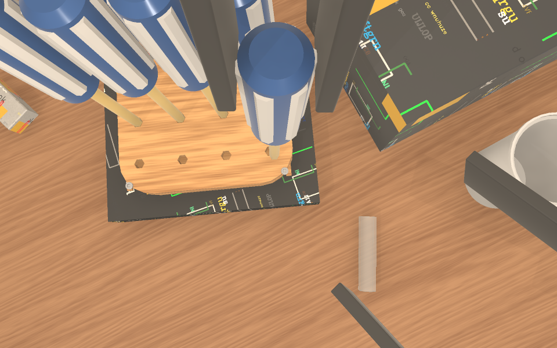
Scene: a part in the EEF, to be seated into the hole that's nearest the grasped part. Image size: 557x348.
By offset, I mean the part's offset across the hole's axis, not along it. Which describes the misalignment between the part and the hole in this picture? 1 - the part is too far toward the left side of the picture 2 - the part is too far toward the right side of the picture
2
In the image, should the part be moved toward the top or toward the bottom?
Top
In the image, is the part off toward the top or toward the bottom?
Bottom
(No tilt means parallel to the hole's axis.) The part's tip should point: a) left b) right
b
